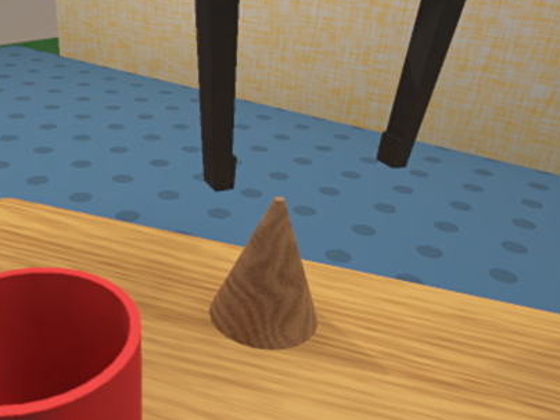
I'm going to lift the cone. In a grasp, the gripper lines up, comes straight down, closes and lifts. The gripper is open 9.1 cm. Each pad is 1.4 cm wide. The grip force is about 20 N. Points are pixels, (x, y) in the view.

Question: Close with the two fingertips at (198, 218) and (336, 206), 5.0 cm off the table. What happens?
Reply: The fingers miss it, and close on air.
